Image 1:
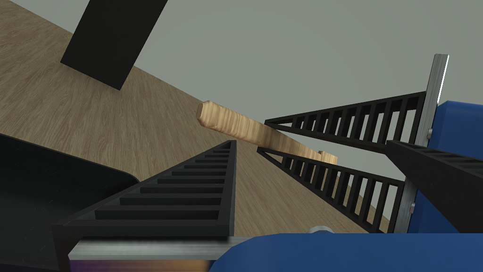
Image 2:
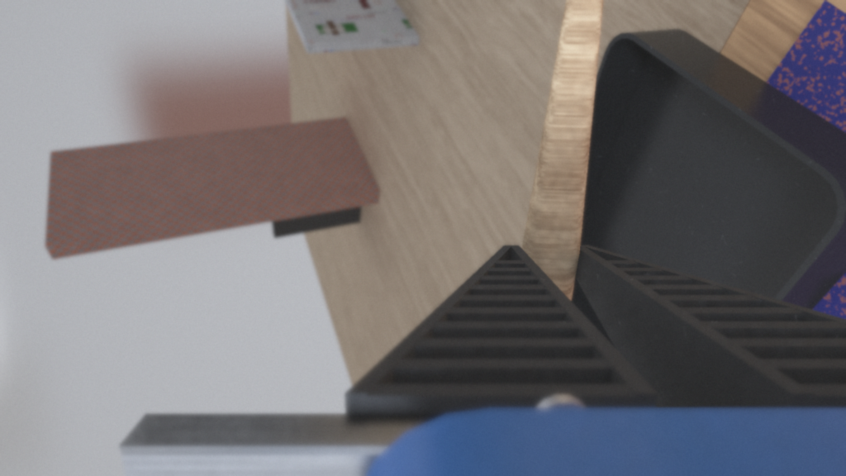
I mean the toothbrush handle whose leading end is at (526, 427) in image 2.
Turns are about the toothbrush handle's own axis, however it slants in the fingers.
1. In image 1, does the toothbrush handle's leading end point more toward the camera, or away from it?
toward
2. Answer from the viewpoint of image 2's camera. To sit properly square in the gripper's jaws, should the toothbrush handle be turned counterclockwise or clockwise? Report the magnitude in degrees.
counterclockwise, 5°
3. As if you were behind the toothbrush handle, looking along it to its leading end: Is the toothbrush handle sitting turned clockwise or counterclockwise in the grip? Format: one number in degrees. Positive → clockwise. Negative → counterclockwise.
+5
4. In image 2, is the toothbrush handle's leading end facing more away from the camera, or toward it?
away
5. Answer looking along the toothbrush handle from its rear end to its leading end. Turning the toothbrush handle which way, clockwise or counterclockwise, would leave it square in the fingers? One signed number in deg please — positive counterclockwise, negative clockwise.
+5
